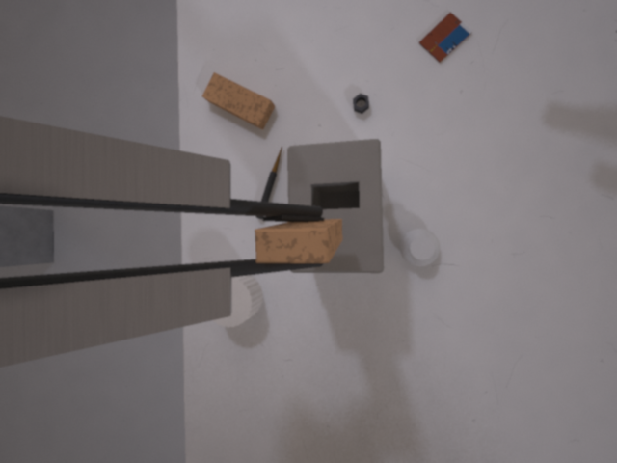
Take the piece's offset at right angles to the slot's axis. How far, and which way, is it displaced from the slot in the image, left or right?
6 mm left
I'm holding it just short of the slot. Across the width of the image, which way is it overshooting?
To the left.
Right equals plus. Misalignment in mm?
-6 mm
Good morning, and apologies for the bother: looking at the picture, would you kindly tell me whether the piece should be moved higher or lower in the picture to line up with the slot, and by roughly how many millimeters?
Higher, by 20 mm
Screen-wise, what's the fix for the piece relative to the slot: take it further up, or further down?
Take it further up on the screen.
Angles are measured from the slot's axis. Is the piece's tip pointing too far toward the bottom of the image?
No
